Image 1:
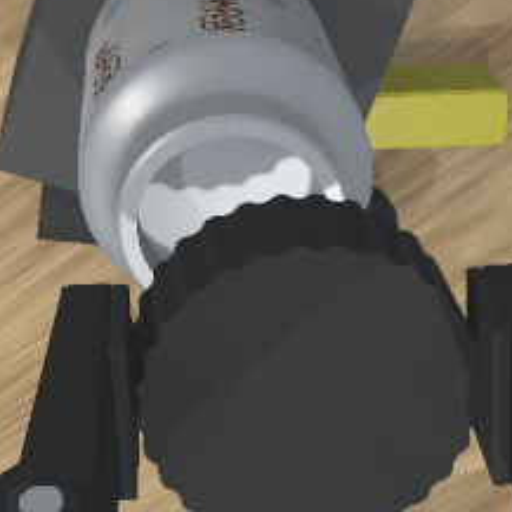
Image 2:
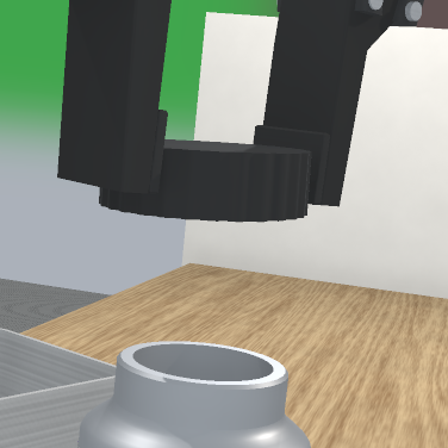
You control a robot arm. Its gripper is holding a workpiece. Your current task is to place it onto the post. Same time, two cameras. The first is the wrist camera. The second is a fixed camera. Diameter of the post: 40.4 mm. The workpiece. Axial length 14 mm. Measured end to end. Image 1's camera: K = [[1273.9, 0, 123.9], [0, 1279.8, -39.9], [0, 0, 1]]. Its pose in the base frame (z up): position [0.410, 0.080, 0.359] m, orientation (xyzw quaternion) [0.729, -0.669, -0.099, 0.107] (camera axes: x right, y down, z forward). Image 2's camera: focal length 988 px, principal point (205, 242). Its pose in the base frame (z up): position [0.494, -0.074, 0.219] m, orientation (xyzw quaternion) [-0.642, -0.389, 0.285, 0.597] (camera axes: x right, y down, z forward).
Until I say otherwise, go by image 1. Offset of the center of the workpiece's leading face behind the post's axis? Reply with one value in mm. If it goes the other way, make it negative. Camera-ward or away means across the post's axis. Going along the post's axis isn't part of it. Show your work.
Image 1: leading end at (292, 339), post at (233, 225)
Image 2: leading end at (203, 208), post at (203, 361)
Let g be the gap along the axis, d the offset away from image 1's camera, and s the offset to the right in image 1
s ≈ 5.7 mm
In image 1 it looks 17.1 mm out along the axis: 0.48 g + 0.88 d - 0.02 s = 17.1
In image 2 it looks 34.1 mm out along the axis: 0.97 g + 0.16 d - 0.19 s = 34.1
Solving: g = 36.3 mm, d = -0.2 mm
So: -0.2
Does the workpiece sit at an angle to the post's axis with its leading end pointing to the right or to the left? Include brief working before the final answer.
Leading end at (292, 339)
10 mm back along its center line: (305, 382)
If it were straight, that would be at (301, 382)
The difference has a component of 3.0 px to the right
At about 7.36 px/mm, that's 3.0 / 7.36 = 0.4 mm
Its rear end leans asin(0.4 / 10) = 2° that way, so its leading end points to the left
So: left
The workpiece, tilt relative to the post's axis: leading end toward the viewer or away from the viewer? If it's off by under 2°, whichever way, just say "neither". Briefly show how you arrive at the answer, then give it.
If it were straight, the workpiece would be seen about 34° from end-on
It's seen about 35° from end-on
Its rear end leans 35 - 34 = 1° away from the viewer, so its leading end points toward the viewer
So: neither
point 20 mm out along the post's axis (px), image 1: (243, 287)
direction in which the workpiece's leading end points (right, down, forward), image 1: [-0.04, -0.30, 0.95]
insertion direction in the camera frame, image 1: [0.00, -0.29, 0.96]
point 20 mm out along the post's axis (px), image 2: (211, 277)
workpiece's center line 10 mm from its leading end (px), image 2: (205, 163)
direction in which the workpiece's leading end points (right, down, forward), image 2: [-0.06, 0.99, 0.14]
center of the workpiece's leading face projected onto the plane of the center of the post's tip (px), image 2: (187, 364)
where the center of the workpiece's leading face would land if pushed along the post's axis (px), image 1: (265, 217)
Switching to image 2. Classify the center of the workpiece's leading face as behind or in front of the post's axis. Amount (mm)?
in front, 4.5 mm
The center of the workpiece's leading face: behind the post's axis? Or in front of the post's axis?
in front
